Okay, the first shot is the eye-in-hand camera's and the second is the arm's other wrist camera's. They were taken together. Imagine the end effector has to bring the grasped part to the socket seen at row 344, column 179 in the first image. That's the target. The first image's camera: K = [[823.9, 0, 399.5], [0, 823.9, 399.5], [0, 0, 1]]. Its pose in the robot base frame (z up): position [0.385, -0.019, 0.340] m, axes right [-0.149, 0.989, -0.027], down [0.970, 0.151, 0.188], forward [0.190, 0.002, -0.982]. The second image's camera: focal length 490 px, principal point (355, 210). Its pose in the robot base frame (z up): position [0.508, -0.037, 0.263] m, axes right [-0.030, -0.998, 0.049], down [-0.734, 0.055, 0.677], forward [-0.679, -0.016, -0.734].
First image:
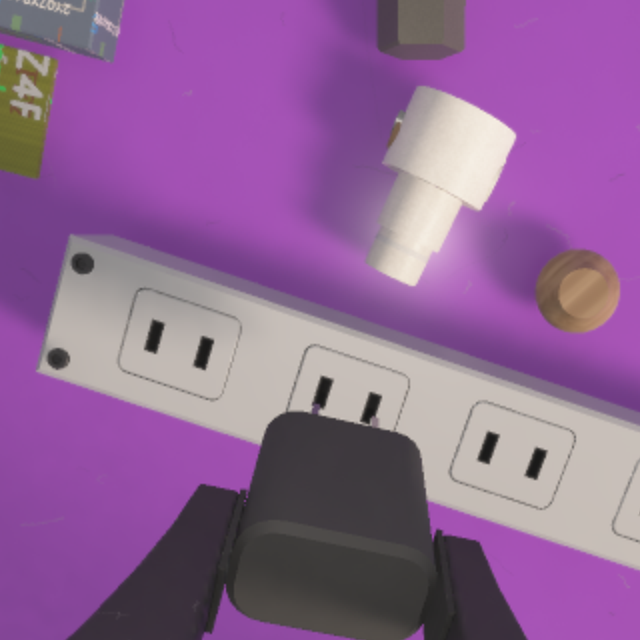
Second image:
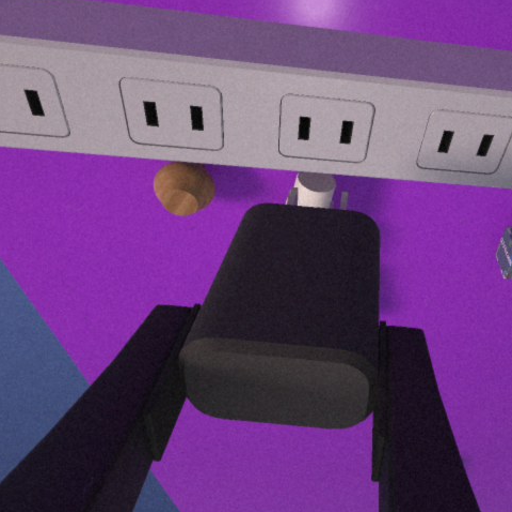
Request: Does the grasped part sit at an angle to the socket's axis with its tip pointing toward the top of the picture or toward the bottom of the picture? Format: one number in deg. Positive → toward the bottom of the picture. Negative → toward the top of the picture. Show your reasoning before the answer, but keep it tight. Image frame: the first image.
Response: Tip at (342, 422)
50 mm back along its center line: (333, 555)
If it were straight, that would be at (311, 493)
The difference has a component of 64.8 px toward the bottom of the picture
At about 6.13 px/mm, that's 64.8 / 6.13 = 10.6 mm
Its rear end leans asin(10.6 / 50) = 12° that way, so its tip points toward the top of the picture
Answer: -12

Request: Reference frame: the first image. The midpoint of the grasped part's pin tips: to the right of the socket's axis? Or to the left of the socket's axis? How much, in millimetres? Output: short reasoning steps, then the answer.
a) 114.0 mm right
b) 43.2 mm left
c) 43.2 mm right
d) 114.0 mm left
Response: Tip at (342, 422), socket at (179, 344)
Gap along the axis ≈ 29.7 mm
Pushed straight in, it lands at (354, 397)
Its miss has a component of 173.5 px to the right
Scale that way ≈ 4.02 px/mm
Offset = 173.5 / 4.02 = 43.2 mm
Answer: c

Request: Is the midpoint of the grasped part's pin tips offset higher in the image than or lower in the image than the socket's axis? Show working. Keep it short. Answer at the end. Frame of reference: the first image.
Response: Tip at (342, 422), socket at (179, 344)
Gap along the axis ≈ 29.7 mm
Pushed straight in, it lands at (354, 397)
Its miss has a component of 51.6 px toward the bottom of the picture
Scale that way ≈ 3.99 px/mm
Offset = 51.6 / 3.99 = 12.9 mm
Answer: Lower

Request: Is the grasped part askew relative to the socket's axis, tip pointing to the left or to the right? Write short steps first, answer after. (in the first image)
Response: Tip at (342, 422)
50 mm back along its center line: (333, 555)
If it were straight, that would be at (311, 493)
The difference has a component of 19.7 px to the right
At about 6.41 px/mm, that's 19.7 / 6.41 = 3.1 mm
Its rear end leans asin(3.1 / 50) = 4° that way, so its tip points to the left
Answer: Left
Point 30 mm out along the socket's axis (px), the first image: (137, 362)
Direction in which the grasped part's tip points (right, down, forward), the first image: [-0.04, -0.39, 0.92]
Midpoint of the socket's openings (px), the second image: (465, 143)
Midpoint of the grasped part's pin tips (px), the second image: (319, 199)
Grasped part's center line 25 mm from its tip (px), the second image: (306, 258)
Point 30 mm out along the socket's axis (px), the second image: (489, 209)
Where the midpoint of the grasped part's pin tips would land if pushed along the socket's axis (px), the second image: (320, 134)
